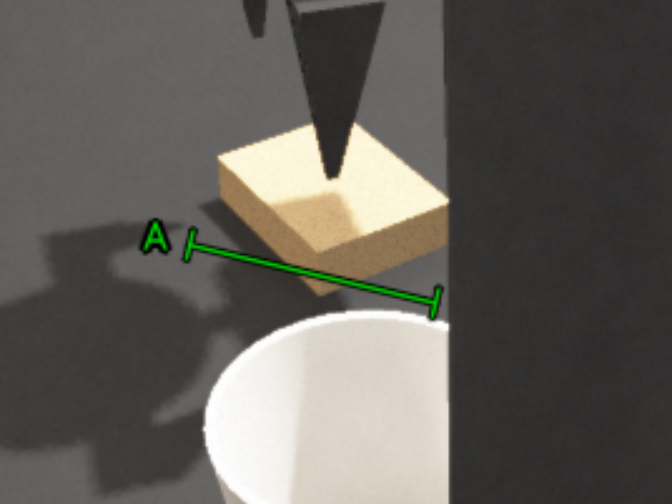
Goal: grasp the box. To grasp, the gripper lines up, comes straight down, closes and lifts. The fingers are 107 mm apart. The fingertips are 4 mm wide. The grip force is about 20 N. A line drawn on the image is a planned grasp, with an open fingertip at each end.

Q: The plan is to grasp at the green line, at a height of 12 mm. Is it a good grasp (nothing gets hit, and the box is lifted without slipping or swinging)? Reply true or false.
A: false
